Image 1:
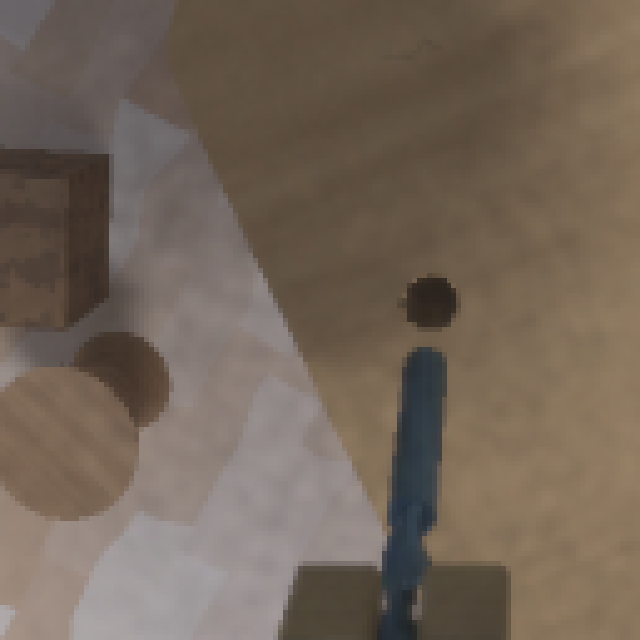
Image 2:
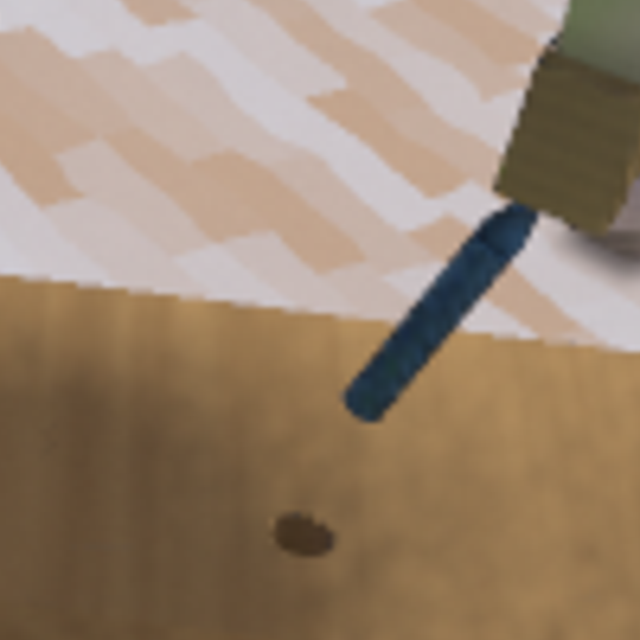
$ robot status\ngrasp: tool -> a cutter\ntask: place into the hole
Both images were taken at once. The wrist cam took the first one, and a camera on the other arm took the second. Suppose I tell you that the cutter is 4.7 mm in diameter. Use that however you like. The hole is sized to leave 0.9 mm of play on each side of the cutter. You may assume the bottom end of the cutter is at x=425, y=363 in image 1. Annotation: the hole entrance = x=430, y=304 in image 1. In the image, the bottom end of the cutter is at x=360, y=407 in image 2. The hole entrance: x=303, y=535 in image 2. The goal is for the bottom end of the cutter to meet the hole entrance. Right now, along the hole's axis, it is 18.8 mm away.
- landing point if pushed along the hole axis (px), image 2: x=328, y=541
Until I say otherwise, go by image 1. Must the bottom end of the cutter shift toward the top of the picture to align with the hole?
yes
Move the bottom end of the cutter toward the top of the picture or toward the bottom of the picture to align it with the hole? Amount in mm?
2.6 mm up
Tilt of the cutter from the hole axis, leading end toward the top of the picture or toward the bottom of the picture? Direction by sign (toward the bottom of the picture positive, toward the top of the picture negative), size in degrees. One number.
-20
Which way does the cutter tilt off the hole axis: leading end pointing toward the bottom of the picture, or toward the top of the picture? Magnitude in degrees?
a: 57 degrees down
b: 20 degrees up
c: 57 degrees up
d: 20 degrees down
b
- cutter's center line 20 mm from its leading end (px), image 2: x=459, y=286
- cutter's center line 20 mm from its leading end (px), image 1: x=415, y=476
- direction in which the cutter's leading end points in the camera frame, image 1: [0.01, -0.50, 0.87]
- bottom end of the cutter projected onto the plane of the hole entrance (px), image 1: x=435, y=325
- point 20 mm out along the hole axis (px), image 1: x=418, y=342
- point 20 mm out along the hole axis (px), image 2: x=336, y=392
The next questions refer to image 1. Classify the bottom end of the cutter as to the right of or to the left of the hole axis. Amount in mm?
0.6 mm right
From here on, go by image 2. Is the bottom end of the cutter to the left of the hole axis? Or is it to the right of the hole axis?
right
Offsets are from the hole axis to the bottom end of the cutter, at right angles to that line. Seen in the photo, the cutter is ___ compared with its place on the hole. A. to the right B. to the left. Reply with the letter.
A
